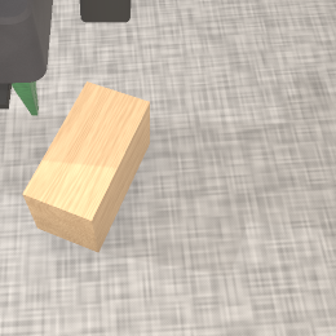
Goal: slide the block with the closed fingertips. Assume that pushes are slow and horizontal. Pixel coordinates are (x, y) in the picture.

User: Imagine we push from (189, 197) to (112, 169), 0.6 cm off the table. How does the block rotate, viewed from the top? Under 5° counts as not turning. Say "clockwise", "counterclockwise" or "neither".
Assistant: counterclockwise
